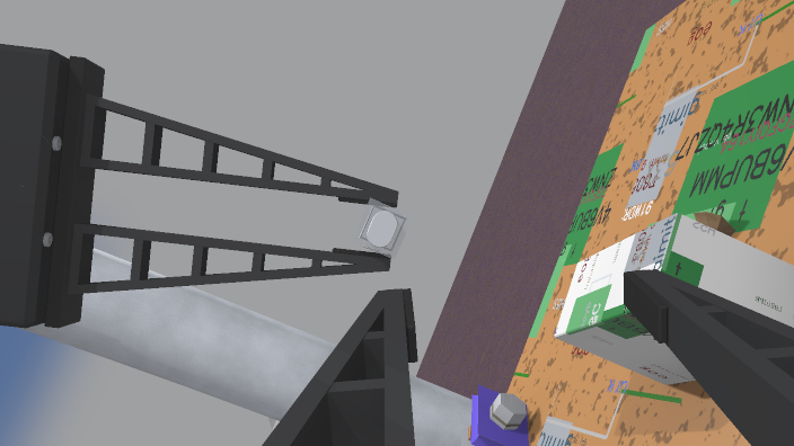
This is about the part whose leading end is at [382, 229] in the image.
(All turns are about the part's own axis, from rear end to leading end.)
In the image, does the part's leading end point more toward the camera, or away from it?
toward
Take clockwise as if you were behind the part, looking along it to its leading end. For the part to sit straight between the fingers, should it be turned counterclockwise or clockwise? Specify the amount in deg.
17° clockwise
